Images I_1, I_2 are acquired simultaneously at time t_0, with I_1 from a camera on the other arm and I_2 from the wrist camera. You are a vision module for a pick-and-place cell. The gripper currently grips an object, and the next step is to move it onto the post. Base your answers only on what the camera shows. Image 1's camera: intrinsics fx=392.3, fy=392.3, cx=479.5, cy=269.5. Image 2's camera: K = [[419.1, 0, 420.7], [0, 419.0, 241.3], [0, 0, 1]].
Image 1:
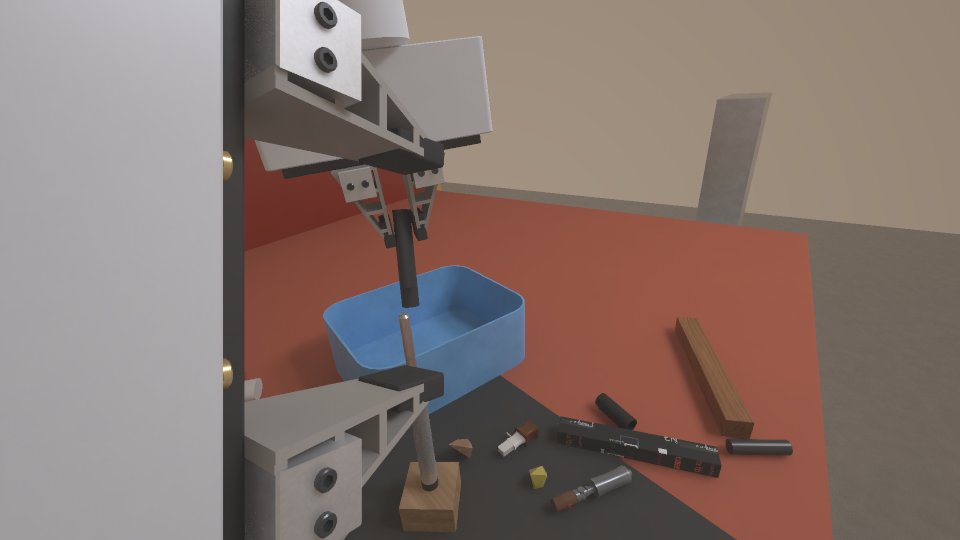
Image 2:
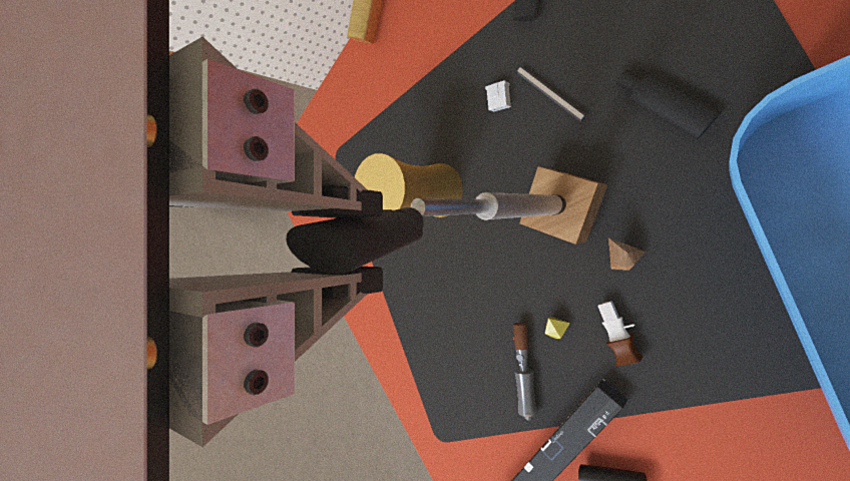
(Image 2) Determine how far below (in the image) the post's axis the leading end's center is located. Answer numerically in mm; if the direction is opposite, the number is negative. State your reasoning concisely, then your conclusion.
Leading end at (409, 222), post at (415, 207)
Gap along the axis ≈ 4.6 mm
Pushed straight on, it lands at (416, 221)
Its miss has a component of 14.2 px down in the image
Scale that way ≈ 2.64 px/mm
Offset = 14.2 / 2.64 = 5.4 mm
So: 5.4
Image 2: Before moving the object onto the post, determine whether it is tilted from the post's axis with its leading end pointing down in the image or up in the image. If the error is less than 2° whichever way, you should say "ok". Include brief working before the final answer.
Leading end at (409, 222)
50 mm back along its center line: (345, 241)
If it were straight, that would be at (298, 229)
The difference has a component of 13.0 px down in the image
At about 3.75 px/mm, that's 13.0 / 3.75 = 3.5 mm
Its tail end leans asin(3.5 / 50) = 4° that way, so its leading end points up in the image
So: Up
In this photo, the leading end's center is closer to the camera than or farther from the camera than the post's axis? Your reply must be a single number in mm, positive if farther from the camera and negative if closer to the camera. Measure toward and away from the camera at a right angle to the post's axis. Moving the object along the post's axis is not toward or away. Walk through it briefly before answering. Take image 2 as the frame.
Image 2: leading end at (409, 222), post at (415, 207)
Image 1: leading end at (410, 306), post at (403, 314)
Let g be the gap along the axis, d the offset away from image 2's camera, and s the offset downward in image 2
s ≈ 5.4 mm
In image 2 it looks 2.2 mm out along the axis: 0.6 g + 0.8 d - 0.02 s = 2.2
In image 1 it looks 4.3 mm out along the axis: 0.87 g - 0.49 d + 0.02 s = 4.3
Solving: g = 4.5 mm, d = -0.5 mm
So: -0.5
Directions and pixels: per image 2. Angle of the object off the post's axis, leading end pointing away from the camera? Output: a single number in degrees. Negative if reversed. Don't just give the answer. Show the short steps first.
Leading end at (409, 222)
50 mm back along its center line: (345, 241)
If it were straight, that would be at (298, 229)
The difference has a component of 38.6 px closer to the camera
At about 2.49 px/mm, that's 38.6 / 2.49 = 15.5 mm
Its tail end leans asin(15.5 / 50) = 18° that way, so its leading end points farther from the camera
So: 18
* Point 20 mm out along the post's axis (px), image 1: (399, 286)
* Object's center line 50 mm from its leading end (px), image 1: (403, 228)
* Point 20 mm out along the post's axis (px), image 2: (379, 208)
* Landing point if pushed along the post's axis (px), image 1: (411, 312)
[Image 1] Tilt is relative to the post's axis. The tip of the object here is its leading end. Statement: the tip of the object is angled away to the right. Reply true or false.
false
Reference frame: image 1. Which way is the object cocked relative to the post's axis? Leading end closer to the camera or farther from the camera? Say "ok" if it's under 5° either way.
Closer
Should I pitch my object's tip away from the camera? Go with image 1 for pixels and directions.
Yes.
